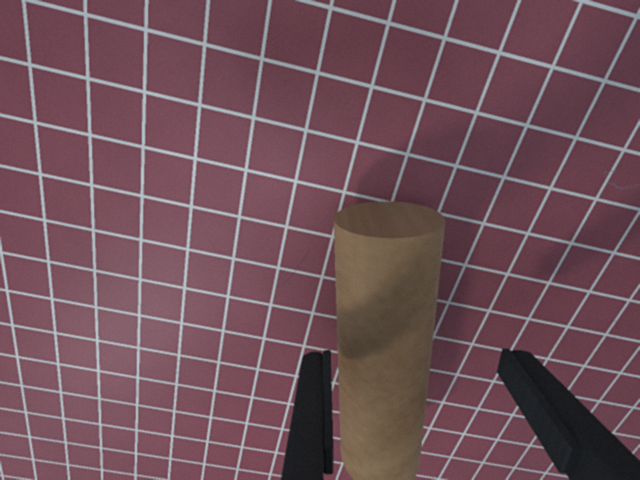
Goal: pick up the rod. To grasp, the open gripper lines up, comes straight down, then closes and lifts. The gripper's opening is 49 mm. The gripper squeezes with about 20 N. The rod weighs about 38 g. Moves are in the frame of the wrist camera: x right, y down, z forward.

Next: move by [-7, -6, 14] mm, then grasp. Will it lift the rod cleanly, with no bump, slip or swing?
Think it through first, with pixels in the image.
Open fingertips: [308, 327] and [455, 325]
Their height above the table: 9 mm
Way in: clear.
The fingers overlap it by 21 mm from their tips.
Width at the pads: 29 mm
Once gripped, the pads press on it head-on.
Weight: about 38 g
Center of mass: [383, 353], 6 mm horizontally from the middle of where it's gripped
The pads can hold that.
Answer: Yes.
